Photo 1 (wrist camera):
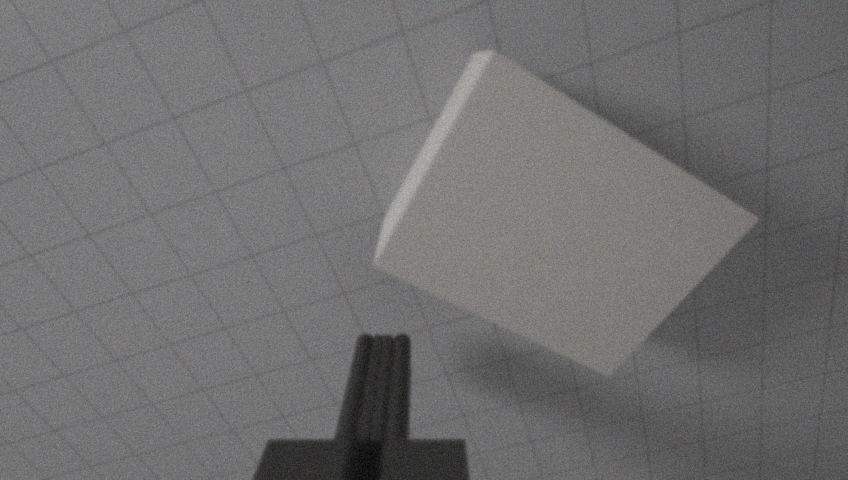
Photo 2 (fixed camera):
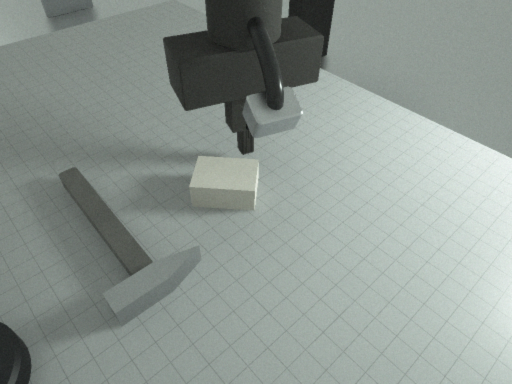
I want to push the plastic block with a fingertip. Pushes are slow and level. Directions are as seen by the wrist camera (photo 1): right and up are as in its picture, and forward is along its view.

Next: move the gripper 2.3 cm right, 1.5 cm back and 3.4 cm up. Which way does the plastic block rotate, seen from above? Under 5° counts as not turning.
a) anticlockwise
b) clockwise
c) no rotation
b

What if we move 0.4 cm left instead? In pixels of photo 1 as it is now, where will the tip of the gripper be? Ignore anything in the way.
(369, 358)

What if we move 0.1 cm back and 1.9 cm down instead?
(384, 428)

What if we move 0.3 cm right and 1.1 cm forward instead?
(398, 348)

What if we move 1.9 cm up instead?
(384, 288)

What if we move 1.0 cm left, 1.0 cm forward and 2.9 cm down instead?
(354, 447)
